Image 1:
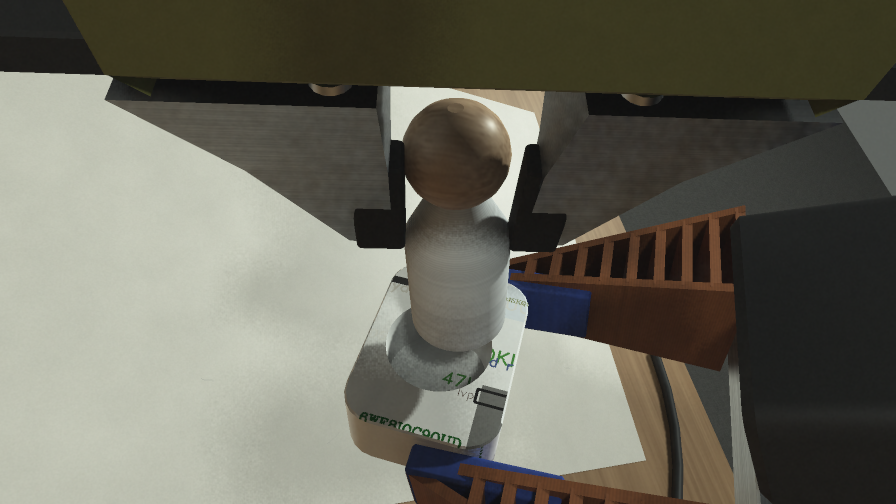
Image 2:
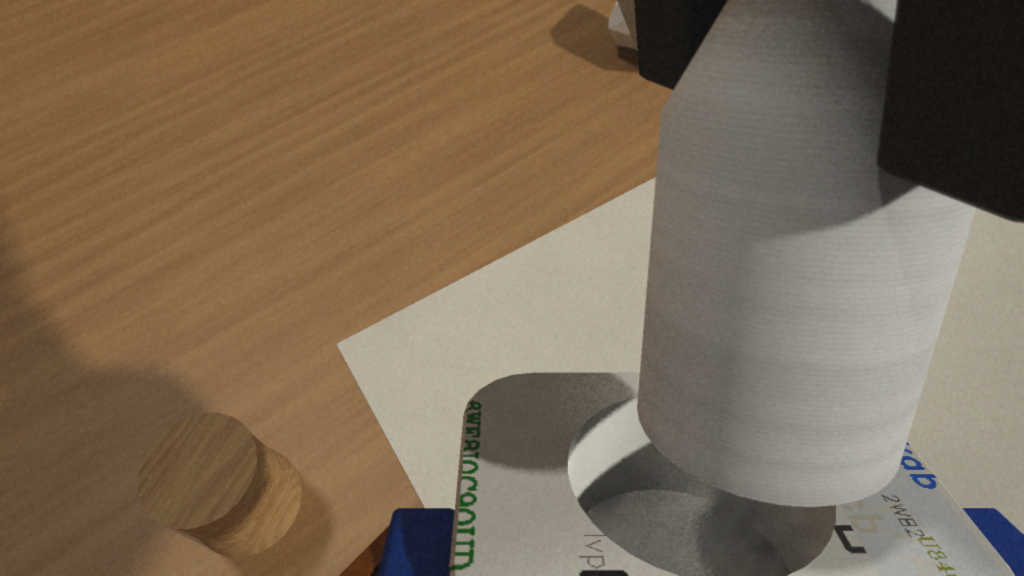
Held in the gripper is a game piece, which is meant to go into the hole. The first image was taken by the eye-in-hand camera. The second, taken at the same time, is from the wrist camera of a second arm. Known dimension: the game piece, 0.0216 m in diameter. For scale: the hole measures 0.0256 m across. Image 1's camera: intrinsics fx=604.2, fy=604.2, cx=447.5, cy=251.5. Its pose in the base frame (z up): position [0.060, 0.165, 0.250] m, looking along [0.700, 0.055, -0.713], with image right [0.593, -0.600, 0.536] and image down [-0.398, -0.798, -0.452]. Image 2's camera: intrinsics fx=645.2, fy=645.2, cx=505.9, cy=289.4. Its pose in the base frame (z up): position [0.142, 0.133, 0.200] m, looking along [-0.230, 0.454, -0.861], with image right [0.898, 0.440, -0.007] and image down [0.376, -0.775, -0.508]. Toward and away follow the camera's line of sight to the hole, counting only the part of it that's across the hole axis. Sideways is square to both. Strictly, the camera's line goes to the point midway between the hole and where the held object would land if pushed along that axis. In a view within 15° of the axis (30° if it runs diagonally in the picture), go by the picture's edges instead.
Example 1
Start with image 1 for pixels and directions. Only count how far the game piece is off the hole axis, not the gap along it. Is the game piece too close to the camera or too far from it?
Too far

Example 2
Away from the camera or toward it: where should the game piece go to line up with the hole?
Toward it

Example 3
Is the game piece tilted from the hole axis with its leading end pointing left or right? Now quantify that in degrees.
4° right

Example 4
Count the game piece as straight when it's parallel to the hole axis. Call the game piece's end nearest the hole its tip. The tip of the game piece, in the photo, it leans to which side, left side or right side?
right
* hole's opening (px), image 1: [439, 343]
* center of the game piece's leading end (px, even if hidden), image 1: [458, 313]
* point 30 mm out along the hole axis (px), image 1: [444, 261]
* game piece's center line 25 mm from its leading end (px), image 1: [457, 239]
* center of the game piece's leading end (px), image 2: [760, 423]
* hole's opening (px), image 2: [696, 472]
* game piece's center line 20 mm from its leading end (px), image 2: [798, 206]
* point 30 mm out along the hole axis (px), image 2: [749, 184]
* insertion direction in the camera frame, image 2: [0.00, 0.88, 0.47]
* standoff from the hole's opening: 9.0 mm
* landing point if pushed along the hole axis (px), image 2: [742, 497]
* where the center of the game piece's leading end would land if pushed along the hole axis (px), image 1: [456, 335]
